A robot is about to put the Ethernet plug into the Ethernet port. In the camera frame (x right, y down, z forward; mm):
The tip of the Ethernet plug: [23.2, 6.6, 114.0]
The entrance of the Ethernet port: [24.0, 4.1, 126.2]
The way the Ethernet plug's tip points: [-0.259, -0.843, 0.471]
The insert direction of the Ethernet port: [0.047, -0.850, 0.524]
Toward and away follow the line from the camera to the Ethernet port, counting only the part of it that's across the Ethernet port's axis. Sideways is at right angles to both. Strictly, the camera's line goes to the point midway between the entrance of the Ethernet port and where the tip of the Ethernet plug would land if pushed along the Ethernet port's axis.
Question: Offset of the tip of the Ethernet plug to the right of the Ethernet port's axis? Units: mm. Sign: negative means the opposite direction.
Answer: +1.3

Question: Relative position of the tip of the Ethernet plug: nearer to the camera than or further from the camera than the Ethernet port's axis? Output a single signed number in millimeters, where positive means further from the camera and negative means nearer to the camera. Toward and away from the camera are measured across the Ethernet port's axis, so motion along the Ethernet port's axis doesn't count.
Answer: -8.9

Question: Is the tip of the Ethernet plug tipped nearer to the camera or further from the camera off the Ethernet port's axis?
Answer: Nearer

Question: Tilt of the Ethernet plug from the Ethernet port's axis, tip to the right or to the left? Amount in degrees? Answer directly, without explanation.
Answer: Left, 17 deg
